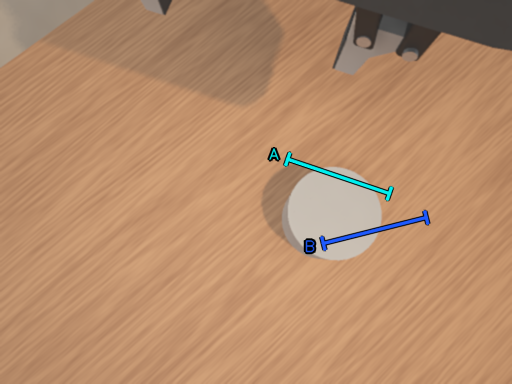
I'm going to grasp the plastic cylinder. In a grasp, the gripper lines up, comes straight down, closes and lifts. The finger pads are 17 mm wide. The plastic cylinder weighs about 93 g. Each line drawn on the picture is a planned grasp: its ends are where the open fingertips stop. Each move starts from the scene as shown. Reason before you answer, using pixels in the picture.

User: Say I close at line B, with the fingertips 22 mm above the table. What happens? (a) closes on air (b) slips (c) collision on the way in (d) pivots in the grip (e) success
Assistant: Open fingertips: (323, 243) and (426, 217)
Way in: a finger hits the plastic cylinder at (334, 256).
Answer: c

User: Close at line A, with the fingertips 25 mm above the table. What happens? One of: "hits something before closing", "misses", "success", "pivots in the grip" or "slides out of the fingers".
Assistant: Open fingertips: (287, 159) and (389, 193)
Way in: clear.
The fingers overlap it by 18 mm from their tips.
They meet a corner or a slope.
That's too steep for friction to hold.
Answer: slides out of the fingers
